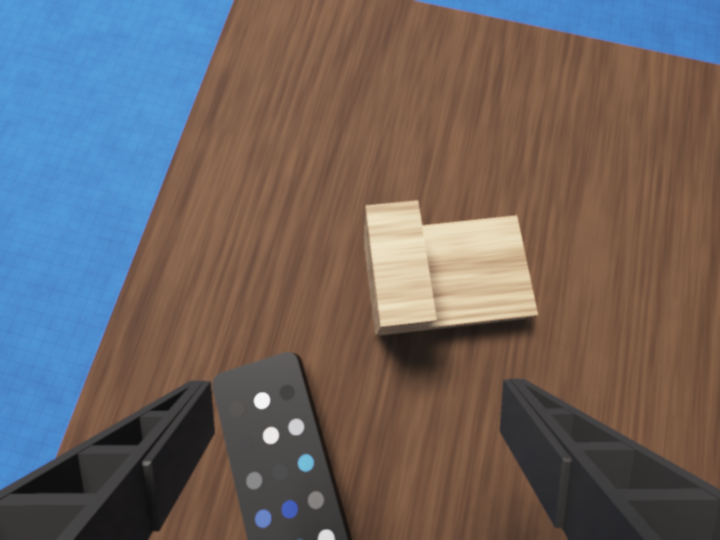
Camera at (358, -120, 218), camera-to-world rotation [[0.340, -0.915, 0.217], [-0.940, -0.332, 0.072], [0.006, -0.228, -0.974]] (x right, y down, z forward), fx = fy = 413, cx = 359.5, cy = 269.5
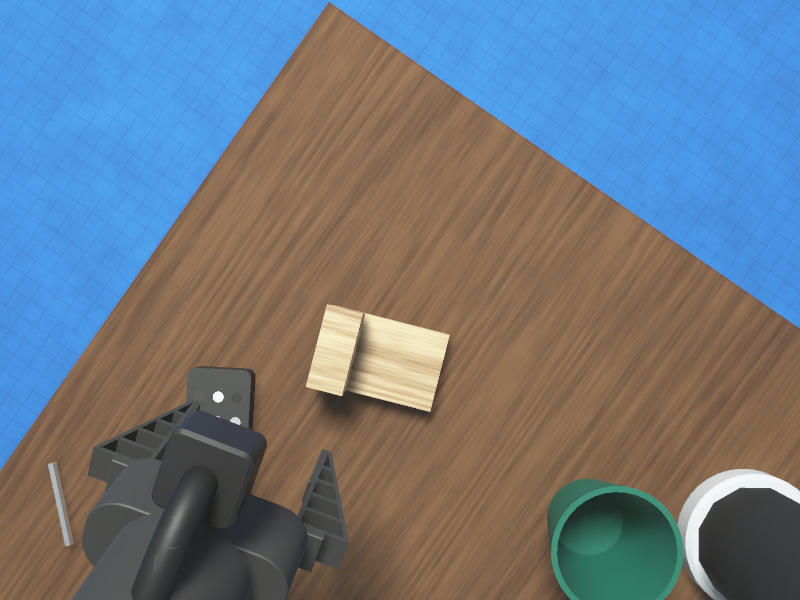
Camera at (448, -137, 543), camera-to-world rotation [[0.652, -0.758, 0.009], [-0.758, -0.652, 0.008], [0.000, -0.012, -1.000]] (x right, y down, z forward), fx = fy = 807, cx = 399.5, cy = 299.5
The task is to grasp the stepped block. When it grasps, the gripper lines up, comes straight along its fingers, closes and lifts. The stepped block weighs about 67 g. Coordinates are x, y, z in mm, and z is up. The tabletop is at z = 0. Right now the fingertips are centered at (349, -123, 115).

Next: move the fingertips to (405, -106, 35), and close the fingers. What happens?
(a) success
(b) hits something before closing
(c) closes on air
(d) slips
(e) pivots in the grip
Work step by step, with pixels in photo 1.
Open fingertips: (290, 255) and (437, 255)
Their height above the table: 35 mm
Way in: clear.
The fingers overlap it by 23 mm from their tips.
Width at the pads: 22 mm
Once gripped, the pads press on it head-on.
Weight: about 67 g
Center of mass: (429, 274)
The pads can hold that.
Answer: a

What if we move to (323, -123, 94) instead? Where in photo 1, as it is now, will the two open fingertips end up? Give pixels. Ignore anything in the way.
(199, 495) and (448, 493)

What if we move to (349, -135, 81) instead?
(285, 410) and (501, 409)

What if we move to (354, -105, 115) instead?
(152, 359) and (432, 357)

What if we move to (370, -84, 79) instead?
(169, 294) and (369, 294)

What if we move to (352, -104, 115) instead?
(145, 365) and (426, 364)

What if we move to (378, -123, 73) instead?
(288, 315) and (482, 314)

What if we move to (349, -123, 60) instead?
(264, 393) and (449, 392)
